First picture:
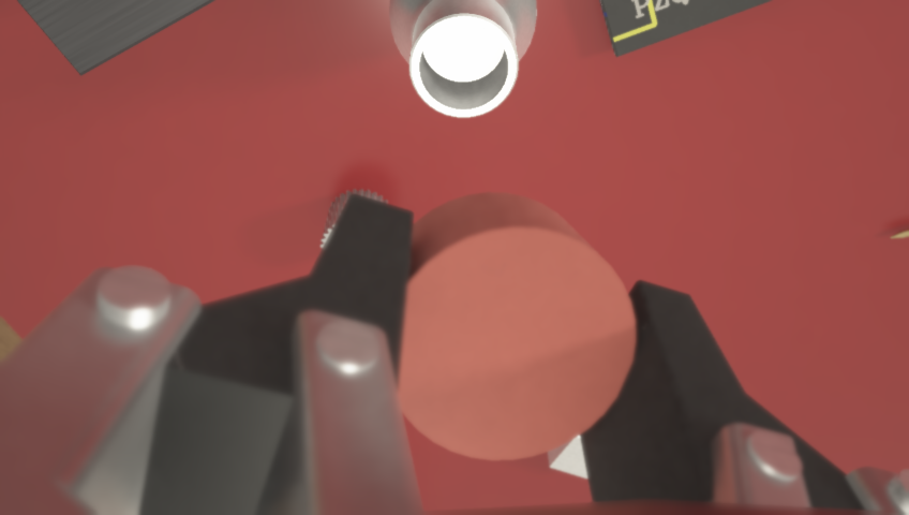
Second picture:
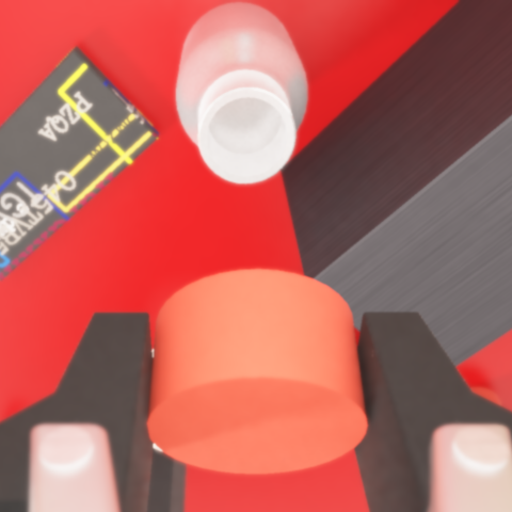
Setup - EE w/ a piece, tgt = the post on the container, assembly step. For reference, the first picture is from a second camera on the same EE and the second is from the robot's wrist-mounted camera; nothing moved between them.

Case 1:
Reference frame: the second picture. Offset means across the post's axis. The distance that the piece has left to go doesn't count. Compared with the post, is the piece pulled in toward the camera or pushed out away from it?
Pushed out
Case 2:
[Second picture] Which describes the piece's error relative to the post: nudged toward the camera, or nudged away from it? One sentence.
It's nudged away from the camera.
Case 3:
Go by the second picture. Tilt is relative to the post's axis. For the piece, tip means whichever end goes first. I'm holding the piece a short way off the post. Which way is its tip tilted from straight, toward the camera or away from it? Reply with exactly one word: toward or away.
toward
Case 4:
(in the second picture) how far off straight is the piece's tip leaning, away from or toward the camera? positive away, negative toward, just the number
-19°
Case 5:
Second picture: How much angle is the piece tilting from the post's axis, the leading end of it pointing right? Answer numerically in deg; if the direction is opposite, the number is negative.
3
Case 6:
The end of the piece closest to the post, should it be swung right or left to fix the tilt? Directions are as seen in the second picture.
It should be swung left.
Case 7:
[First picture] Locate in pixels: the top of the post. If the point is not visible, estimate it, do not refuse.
(463, 68)
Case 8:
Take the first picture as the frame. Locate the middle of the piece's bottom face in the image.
(488, 296)
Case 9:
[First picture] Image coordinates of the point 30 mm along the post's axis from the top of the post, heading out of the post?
(465, 139)
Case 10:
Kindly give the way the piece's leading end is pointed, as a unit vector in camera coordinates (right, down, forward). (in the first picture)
[-0.12, -0.31, 0.94]
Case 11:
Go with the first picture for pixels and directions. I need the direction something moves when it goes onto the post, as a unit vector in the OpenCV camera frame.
[0.00, -0.60, 0.80]
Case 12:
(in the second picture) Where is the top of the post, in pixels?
(246, 138)
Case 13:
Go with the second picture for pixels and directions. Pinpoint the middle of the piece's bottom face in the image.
(253, 330)
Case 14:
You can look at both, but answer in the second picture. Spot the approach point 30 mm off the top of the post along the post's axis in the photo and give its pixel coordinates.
(253, 193)
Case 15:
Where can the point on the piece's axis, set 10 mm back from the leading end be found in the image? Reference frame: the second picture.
(255, 396)
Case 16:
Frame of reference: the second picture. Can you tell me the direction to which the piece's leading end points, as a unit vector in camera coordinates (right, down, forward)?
[0.02, -0.82, 0.58]
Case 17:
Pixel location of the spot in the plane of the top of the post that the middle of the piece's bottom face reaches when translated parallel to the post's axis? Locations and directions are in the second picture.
(237, 144)
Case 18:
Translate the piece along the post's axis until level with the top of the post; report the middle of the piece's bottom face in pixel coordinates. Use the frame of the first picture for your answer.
(476, 66)
